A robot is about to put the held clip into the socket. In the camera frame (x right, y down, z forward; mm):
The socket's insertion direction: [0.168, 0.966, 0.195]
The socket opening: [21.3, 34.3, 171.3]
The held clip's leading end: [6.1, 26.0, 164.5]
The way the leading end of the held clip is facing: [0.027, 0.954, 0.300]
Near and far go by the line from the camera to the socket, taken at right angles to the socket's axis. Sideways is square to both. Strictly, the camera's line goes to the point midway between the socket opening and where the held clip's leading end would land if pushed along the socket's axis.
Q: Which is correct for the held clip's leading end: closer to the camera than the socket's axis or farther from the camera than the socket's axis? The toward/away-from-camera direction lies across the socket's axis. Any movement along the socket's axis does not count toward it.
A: Closer
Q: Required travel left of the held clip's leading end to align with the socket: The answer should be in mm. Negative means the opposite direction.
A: -13
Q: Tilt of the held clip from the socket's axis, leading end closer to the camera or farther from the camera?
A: Farther
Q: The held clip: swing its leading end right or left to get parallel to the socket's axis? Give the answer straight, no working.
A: Right
